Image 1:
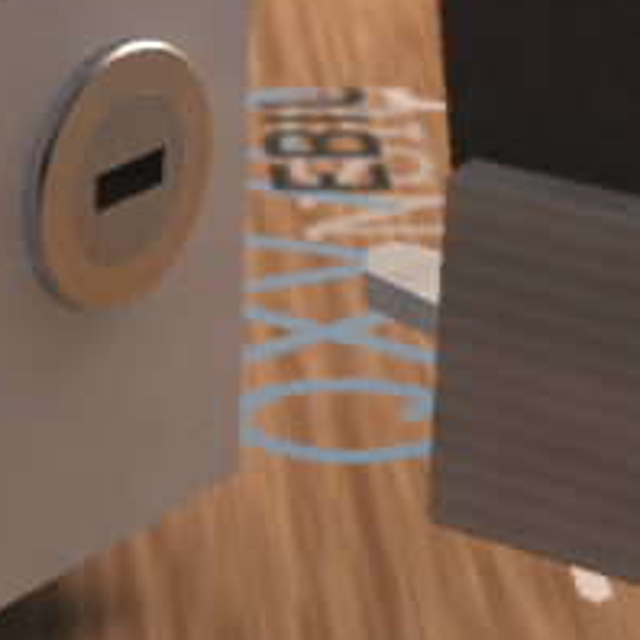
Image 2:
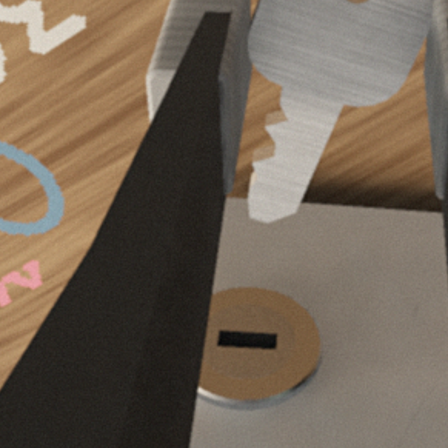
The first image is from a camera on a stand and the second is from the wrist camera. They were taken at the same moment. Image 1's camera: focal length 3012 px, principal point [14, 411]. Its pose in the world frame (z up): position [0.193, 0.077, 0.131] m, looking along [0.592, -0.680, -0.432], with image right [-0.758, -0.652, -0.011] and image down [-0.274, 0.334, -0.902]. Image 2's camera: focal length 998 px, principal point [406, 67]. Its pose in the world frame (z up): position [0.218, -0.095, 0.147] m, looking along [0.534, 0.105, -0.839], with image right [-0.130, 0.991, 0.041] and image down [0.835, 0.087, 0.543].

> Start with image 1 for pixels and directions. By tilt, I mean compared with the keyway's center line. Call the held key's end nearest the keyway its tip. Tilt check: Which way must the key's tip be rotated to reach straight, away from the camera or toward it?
The tip must be rotated 12.9° toward the camera.
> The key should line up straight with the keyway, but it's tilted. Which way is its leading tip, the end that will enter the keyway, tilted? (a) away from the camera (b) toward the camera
a
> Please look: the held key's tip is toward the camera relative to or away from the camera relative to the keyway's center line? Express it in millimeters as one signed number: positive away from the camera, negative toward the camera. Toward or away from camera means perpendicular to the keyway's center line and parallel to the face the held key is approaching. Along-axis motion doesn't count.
-0.3
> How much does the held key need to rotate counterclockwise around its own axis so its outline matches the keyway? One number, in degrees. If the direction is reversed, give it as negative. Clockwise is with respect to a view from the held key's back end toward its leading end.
0.0
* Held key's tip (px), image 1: [379, 261]
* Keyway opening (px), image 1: [129, 179]
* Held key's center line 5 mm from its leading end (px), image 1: [424, 282]
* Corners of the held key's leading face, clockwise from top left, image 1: [367, 248], [393, 240], [391, 274], [366, 282]
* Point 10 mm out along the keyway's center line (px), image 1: [229, 208]
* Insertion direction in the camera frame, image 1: [-0.76, -0.27, 0.59]
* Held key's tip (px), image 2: [259, 213]
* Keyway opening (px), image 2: [247, 340]
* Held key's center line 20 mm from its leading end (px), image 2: [307, 101]
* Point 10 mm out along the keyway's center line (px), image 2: [250, 292]
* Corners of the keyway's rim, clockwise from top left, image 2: [219, 330], [277, 333], [276, 350], [216, 346]
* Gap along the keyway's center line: 24.7 mm
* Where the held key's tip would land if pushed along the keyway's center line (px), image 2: [251, 337]
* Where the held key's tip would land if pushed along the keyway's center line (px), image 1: [125, 186]
